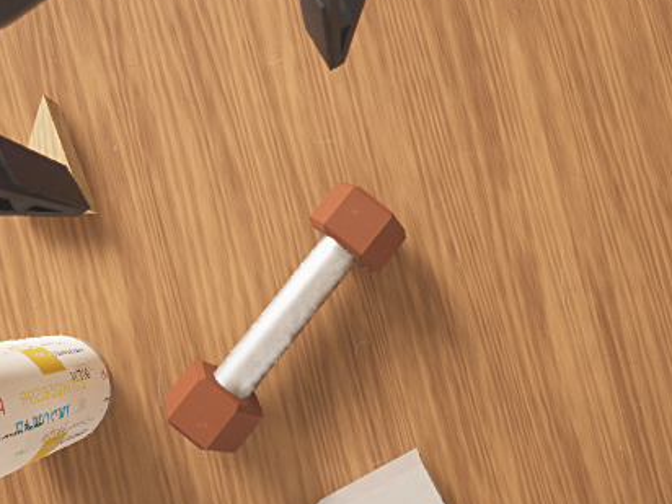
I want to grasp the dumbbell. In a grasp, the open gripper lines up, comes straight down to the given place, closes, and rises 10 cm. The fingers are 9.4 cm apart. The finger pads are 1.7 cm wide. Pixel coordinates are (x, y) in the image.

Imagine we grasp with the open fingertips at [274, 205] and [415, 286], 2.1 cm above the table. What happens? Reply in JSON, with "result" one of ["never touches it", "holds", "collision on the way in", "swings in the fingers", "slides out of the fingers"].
{"result": "swings in the fingers"}
